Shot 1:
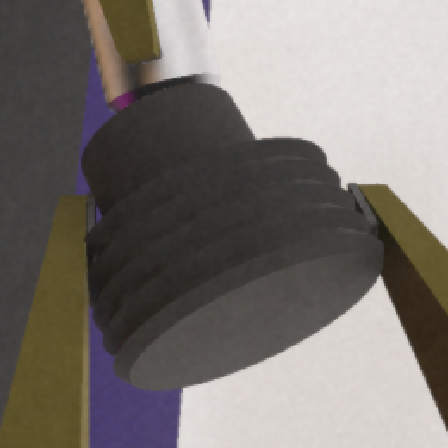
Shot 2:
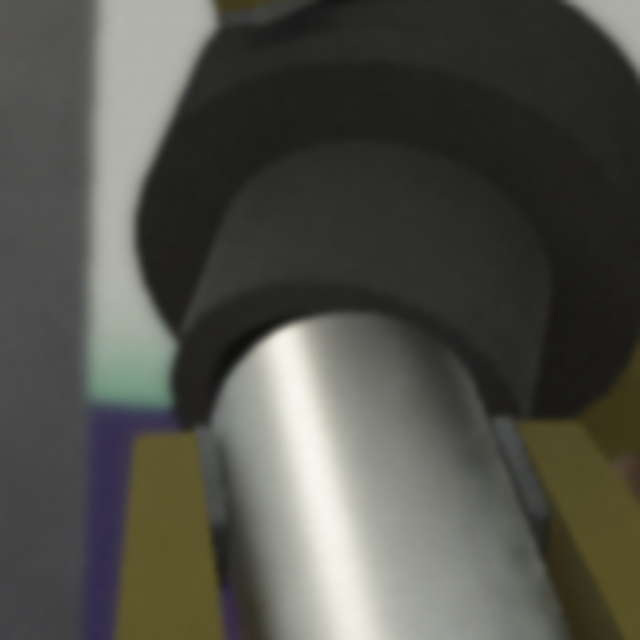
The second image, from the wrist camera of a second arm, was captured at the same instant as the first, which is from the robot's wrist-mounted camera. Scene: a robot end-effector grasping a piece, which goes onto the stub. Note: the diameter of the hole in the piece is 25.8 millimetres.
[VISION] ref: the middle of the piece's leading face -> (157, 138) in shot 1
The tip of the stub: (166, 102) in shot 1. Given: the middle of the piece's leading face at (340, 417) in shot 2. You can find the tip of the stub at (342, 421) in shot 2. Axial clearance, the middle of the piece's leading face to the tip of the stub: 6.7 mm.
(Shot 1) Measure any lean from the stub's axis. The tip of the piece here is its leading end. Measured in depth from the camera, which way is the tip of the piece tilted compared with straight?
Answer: Away from the camera
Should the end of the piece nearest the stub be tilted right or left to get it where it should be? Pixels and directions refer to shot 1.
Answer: right
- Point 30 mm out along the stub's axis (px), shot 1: (203, 246)
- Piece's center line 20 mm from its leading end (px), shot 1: (199, 219)
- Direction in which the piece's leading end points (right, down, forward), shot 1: [-0.34, -0.79, 0.51]
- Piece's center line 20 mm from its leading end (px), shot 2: (379, 281)
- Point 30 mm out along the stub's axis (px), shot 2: (306, 278)
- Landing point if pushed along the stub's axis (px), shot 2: (349, 453)
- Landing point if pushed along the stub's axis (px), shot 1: (149, 106)
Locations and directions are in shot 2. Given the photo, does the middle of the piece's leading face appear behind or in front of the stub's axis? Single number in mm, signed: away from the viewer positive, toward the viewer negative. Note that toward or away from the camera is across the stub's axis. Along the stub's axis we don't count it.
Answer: 3.5
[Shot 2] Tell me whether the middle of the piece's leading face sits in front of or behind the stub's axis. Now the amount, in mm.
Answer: Behind, 3.5 mm
